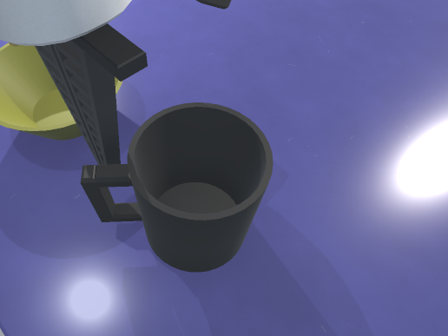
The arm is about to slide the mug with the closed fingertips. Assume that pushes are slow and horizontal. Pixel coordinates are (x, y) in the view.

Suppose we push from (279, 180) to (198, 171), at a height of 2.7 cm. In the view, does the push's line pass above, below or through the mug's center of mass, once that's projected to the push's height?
Above it

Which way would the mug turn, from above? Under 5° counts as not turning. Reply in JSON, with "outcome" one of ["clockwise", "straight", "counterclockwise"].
{"outcome": "counterclockwise"}
